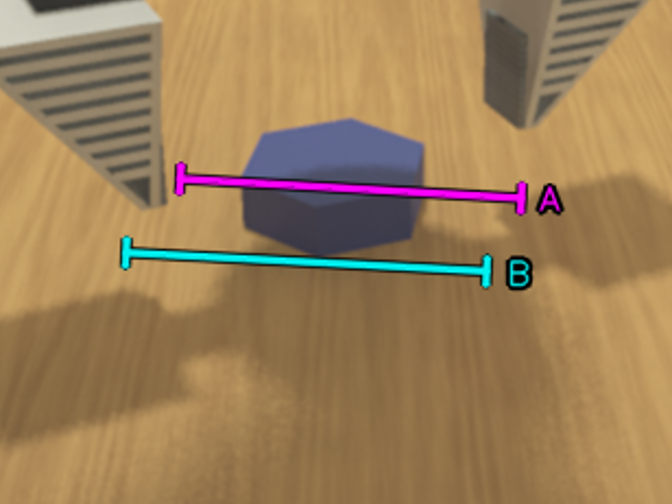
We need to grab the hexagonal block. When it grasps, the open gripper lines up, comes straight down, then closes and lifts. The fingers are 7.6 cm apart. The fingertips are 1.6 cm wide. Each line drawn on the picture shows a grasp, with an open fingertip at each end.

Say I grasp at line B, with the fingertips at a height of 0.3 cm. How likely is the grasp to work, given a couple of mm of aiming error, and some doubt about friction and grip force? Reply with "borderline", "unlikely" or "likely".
unlikely
